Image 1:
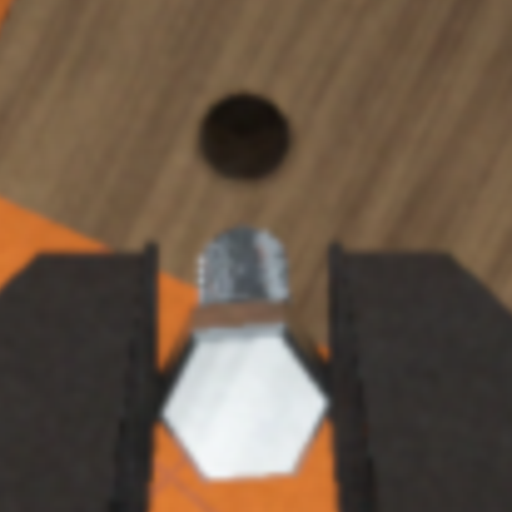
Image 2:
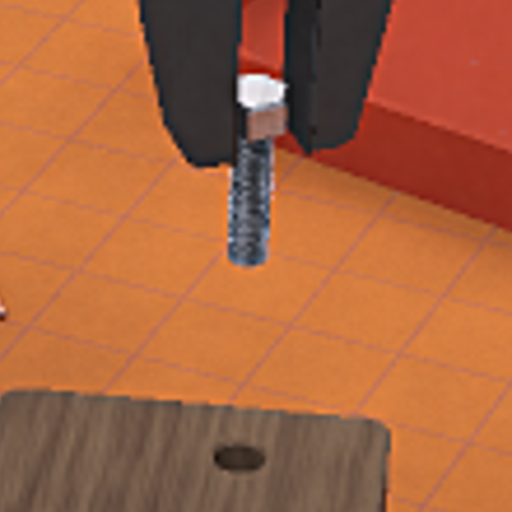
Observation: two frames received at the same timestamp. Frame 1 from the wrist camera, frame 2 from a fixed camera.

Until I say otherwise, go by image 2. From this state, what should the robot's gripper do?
It's lined up and straight, so guide it straight in.
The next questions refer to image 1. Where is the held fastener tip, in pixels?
(244, 266)
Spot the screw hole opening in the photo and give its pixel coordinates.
(244, 139)
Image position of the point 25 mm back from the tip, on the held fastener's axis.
(244, 394)
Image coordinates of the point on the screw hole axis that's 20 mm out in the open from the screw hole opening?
(244, 208)
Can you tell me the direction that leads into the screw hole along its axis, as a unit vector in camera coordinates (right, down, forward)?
[0.00, -0.18, 0.98]
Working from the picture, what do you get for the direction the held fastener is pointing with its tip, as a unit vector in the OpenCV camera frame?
[0.00, -0.18, 0.98]
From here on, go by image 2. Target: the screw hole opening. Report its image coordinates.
(239, 456)
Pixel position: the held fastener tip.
(247, 257)
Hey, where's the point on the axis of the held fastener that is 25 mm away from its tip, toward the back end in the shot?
(253, 104)
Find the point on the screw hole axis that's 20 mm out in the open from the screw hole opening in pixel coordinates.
(243, 341)
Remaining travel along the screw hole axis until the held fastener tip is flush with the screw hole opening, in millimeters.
34.2 mm
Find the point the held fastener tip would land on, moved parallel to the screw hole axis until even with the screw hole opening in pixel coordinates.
(239, 455)
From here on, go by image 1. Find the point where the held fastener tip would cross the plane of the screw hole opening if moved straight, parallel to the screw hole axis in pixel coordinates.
(243, 139)
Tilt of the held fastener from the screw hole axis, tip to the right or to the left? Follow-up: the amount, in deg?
0°
